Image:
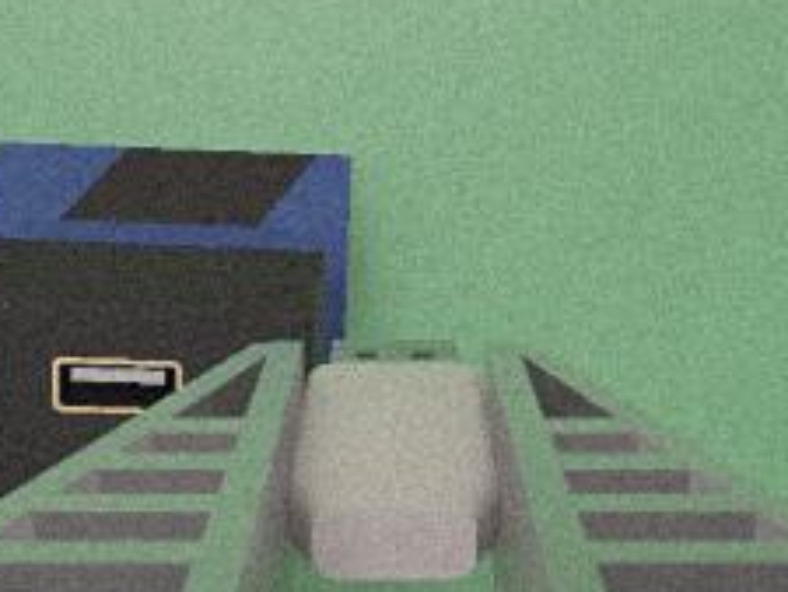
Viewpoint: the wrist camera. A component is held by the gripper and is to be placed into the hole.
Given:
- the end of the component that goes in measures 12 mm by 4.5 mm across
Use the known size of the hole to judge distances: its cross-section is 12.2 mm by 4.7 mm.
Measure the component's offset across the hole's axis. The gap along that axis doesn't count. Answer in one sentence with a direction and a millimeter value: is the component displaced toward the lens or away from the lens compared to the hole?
It is displaced 14 mm toward the lens.

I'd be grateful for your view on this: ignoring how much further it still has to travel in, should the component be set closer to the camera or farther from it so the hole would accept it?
farther

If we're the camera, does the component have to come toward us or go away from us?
away from us

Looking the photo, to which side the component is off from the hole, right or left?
Right

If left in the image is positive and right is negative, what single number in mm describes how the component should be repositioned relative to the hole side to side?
+26 mm

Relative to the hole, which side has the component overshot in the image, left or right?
Right
